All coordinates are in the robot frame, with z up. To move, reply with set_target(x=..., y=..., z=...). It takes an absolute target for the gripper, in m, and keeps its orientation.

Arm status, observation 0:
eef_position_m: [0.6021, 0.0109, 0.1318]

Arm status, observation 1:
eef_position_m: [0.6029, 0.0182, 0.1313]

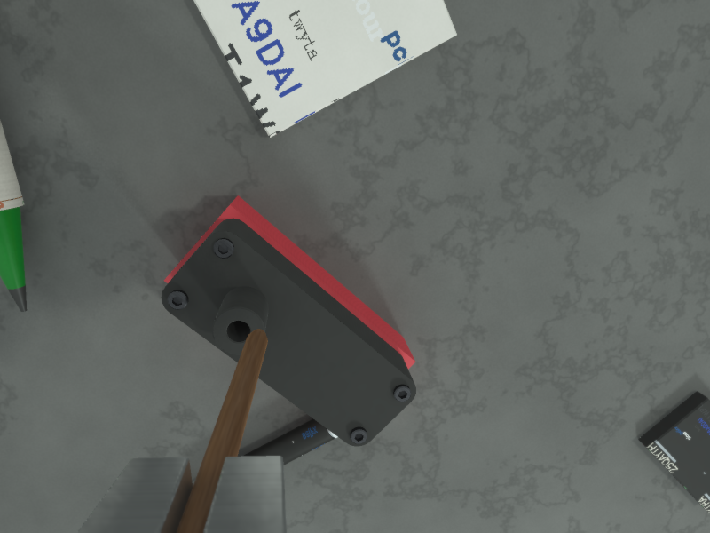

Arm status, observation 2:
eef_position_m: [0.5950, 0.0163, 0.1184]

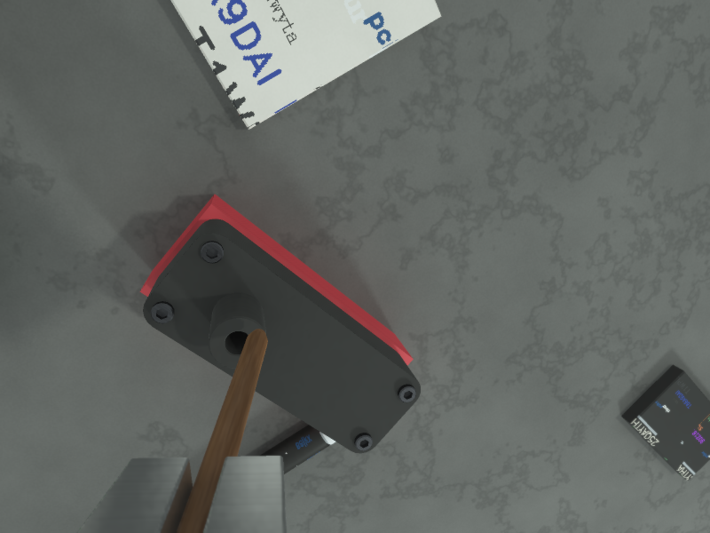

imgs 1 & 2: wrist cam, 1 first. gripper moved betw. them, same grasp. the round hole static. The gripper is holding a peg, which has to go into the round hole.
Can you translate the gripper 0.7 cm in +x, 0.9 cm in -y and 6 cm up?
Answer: set_target(x=0.6020, y=0.0073, z=0.1784)

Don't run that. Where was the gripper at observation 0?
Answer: [0.6021, 0.0109, 0.1318]
